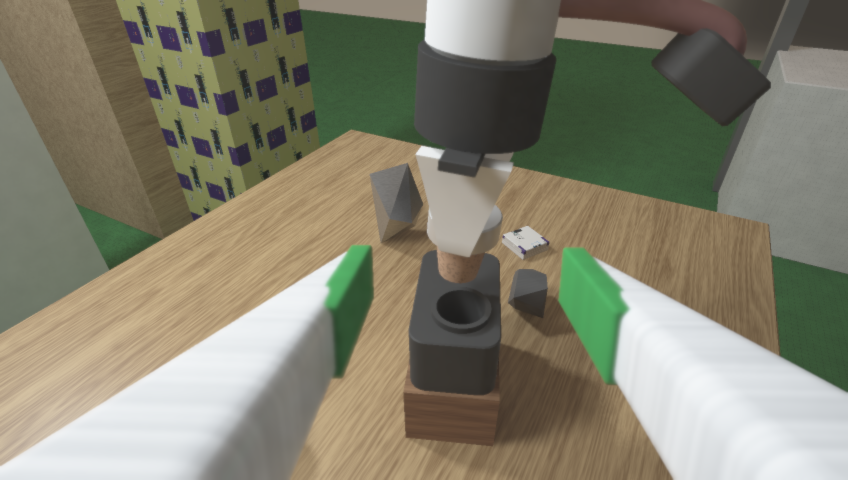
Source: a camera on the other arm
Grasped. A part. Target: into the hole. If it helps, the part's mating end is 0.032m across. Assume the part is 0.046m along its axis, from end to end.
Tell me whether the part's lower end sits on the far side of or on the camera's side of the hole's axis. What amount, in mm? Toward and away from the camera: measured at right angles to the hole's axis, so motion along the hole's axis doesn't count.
Far side, 14.3 mm
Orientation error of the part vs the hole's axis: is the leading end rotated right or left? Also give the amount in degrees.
Left, 4°
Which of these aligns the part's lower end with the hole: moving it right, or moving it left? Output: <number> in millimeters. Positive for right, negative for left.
3.2
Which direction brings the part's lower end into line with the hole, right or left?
Right
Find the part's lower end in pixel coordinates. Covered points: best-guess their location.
(458, 270)
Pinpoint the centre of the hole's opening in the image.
(461, 306)
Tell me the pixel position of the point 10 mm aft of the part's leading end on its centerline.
(459, 258)
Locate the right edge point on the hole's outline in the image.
(486, 308)
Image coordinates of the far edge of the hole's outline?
(461, 290)
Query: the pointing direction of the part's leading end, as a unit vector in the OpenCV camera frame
[-0.07, 0.81, 0.58]
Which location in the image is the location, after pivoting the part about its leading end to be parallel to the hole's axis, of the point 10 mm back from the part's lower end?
(458, 258)
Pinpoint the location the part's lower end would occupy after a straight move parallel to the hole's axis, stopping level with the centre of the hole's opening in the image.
(457, 291)
